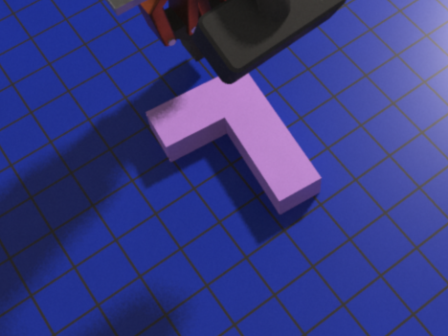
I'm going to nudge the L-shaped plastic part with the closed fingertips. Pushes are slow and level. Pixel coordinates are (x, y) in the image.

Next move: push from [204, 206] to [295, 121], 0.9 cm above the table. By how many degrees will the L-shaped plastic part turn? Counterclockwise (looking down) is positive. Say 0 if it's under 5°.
51
